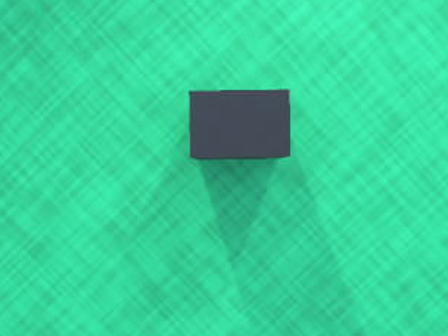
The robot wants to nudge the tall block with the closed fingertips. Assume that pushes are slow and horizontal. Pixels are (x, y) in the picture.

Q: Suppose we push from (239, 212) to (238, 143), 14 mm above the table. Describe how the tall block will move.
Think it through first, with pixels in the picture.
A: In the picture, it goes mostly up.
The center of mass is at (238, 128).
The push's line passes through the center of mass.
Pushing up, through the center of mass, slides it with almost no turn.
Answer: It slides along with almost no turn.
